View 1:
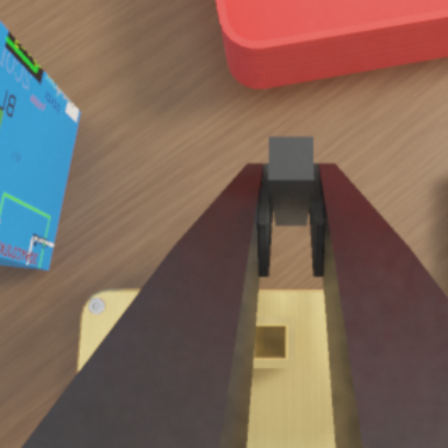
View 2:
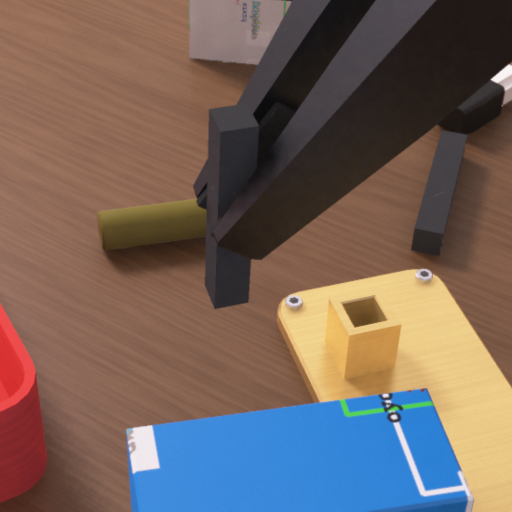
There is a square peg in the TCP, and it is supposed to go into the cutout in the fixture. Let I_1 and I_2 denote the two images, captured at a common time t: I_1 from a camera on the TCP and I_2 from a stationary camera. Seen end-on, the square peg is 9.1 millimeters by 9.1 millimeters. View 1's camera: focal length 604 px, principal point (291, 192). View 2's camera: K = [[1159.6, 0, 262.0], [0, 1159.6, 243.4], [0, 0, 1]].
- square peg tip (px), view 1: (291, 210)
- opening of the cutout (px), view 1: (269, 341)
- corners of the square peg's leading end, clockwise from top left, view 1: (275, 195), (306, 195), (306, 225), (275, 225)
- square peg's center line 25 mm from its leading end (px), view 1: (291, 191)
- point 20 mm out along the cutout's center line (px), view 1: (269, 342)
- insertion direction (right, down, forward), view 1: [-0.03, 0.23, 0.97]
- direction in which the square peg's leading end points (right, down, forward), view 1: [0.00, 0.22, 0.98]
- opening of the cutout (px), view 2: (364, 311)
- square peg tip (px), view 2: (226, 293)
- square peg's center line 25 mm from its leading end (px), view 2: (229, 221)
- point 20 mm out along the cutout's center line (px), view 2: (371, 255)
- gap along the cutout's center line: 1.07 cm
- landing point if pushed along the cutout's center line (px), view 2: (226, 323)
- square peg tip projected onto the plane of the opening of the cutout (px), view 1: (290, 217)

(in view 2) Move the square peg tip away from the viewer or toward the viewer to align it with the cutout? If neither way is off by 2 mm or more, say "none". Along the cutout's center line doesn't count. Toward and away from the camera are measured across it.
away

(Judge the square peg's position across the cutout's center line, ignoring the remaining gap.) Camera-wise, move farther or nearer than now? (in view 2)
Farther

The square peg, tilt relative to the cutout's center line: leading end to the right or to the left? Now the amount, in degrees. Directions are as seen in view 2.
1 degree left

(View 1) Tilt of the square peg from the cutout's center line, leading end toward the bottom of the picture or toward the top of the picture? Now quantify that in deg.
1 degree up
